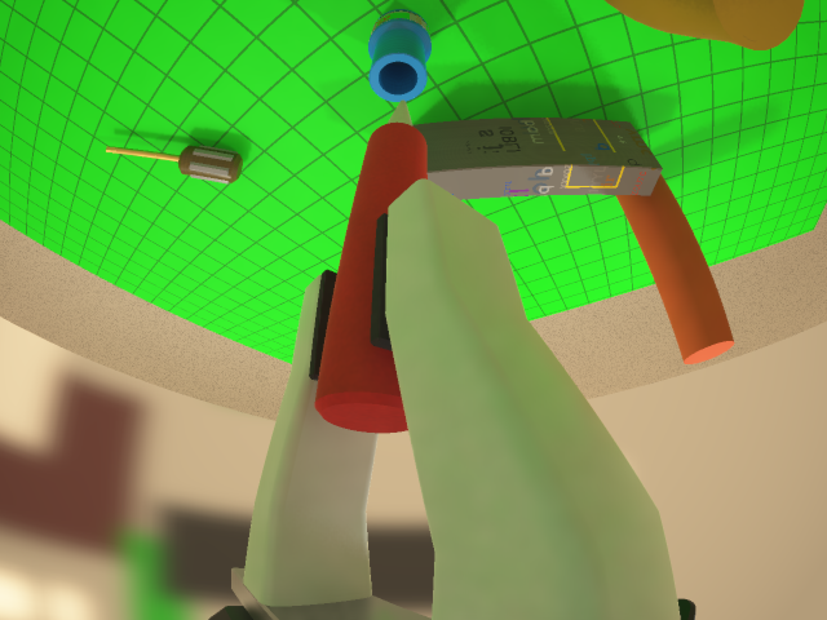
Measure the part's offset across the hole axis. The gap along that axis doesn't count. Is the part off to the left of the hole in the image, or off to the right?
It's off to the right.
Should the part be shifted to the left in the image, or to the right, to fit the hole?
It should be shifted to the left.
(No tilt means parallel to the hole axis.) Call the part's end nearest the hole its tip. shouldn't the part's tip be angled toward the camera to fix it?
yes
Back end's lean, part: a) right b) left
b
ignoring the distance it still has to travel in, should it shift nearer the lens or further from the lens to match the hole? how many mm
nearer the lens, 1.3 mm
